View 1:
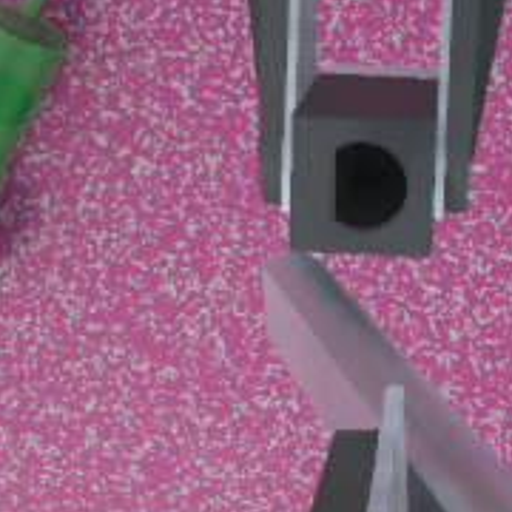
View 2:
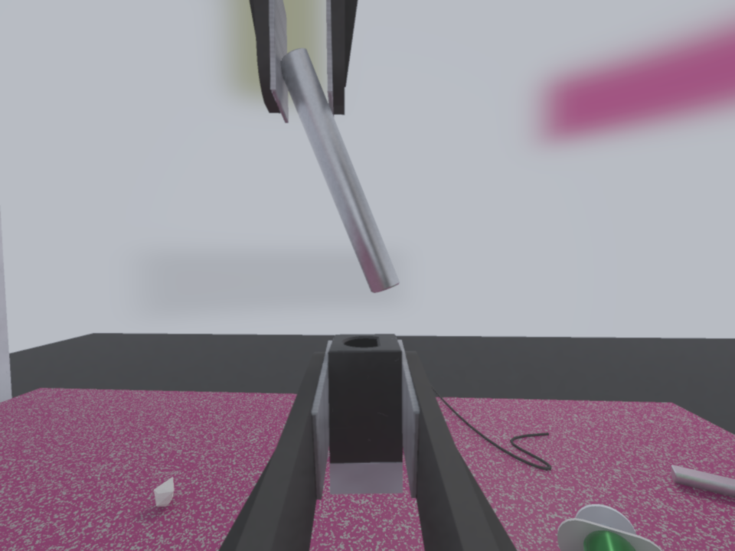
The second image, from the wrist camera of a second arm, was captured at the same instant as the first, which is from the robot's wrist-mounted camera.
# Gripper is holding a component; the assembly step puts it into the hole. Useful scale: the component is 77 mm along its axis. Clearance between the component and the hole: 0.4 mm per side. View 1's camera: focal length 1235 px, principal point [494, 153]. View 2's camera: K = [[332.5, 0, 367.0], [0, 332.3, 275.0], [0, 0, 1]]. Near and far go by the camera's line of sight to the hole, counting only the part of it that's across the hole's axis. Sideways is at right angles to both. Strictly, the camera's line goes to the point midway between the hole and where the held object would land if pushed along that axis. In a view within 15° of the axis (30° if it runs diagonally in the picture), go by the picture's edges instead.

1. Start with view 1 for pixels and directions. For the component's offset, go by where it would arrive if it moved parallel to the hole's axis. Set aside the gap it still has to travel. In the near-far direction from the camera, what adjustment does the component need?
Move it nearer the camera.
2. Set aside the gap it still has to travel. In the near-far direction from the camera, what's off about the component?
It's too far from the camera.
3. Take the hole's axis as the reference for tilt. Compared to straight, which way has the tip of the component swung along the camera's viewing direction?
Away from the camera
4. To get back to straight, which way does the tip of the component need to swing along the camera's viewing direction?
Toward the camera
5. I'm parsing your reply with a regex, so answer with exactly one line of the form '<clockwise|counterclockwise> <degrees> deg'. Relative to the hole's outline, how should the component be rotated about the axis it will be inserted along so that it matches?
clockwise 3.9 deg
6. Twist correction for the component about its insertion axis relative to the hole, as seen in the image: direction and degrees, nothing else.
clockwise 3.9°
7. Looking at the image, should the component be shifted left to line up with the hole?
No
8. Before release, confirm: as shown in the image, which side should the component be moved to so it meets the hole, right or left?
Right
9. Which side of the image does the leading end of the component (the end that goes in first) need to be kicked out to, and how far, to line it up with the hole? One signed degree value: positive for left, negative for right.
-19.7°
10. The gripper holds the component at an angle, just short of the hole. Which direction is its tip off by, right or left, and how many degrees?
Left, 19.7 degrees
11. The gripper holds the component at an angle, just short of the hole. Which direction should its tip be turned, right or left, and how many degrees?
Right, 19.7 degrees
